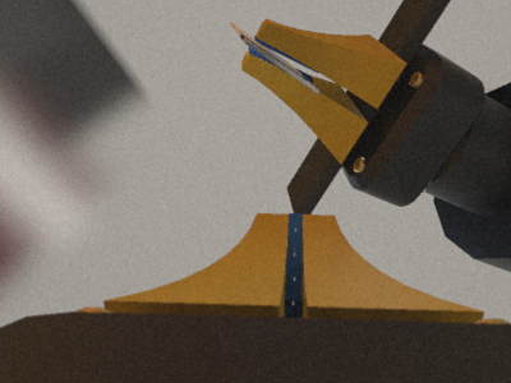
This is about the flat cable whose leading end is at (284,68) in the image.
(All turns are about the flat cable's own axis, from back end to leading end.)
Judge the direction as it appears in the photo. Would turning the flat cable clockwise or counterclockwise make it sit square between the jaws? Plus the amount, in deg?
9° counterclockwise
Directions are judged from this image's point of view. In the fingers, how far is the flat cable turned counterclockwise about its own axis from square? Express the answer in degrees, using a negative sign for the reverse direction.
-9
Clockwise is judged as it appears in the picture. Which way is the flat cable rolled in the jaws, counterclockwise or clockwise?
clockwise
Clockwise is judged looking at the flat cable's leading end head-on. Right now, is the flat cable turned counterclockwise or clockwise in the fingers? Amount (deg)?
9° clockwise
